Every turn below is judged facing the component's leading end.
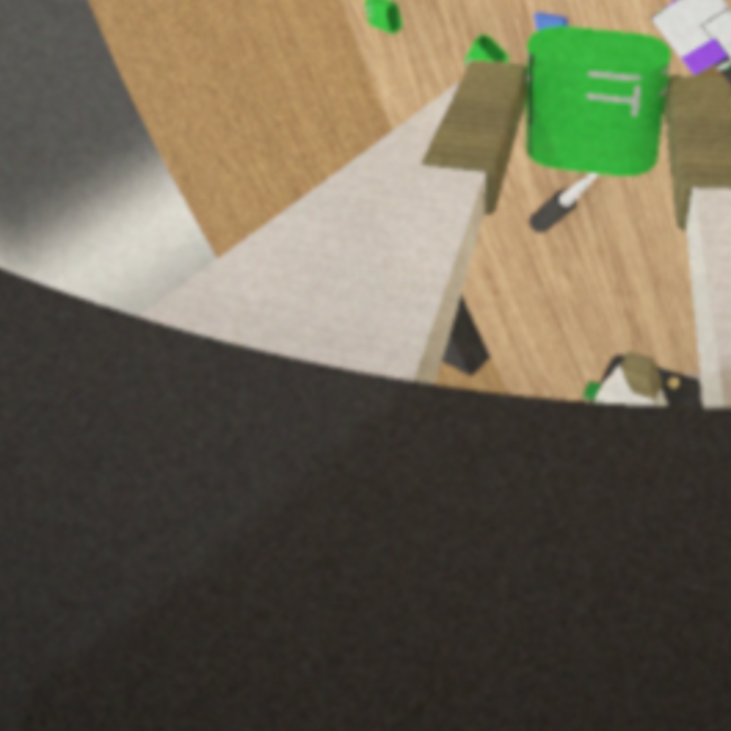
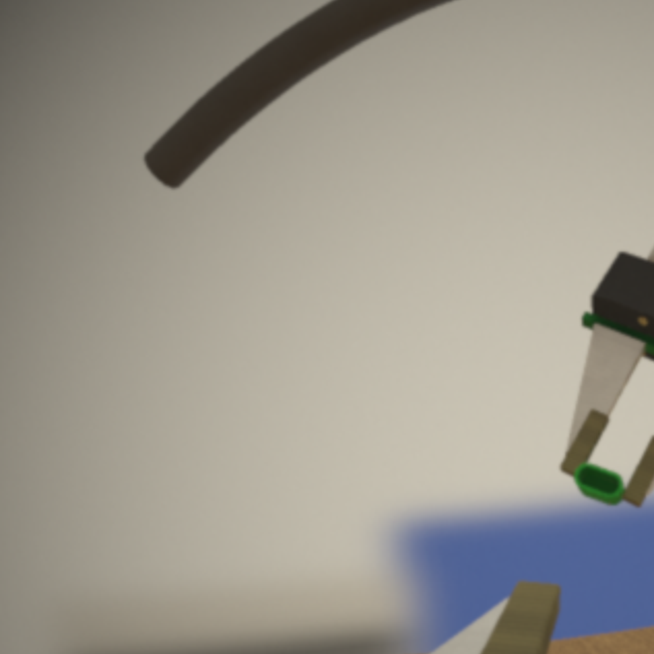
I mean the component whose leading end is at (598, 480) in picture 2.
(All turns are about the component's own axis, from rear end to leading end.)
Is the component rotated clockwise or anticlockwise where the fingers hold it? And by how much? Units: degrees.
4° anticlockwise
